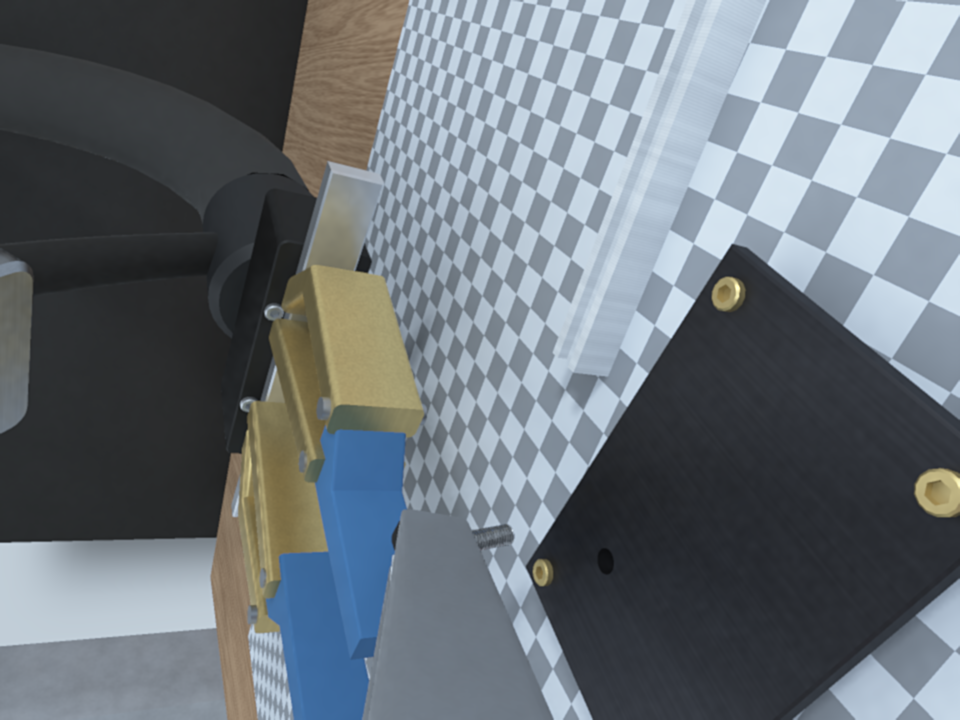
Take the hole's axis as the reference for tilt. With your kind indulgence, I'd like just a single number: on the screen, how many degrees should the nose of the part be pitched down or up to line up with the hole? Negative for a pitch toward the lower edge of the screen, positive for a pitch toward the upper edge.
-6.8°

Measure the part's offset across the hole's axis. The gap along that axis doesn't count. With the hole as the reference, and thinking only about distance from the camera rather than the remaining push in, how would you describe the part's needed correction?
Closer to the camera

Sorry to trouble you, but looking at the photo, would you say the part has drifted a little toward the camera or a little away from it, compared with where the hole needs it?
away

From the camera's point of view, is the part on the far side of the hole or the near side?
The far side

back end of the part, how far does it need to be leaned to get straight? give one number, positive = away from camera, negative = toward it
+9.2°

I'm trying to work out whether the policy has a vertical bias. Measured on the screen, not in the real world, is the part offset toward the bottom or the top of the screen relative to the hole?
Top

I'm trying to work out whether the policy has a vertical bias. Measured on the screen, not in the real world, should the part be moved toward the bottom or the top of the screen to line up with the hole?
Bottom

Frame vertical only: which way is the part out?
Toward the top
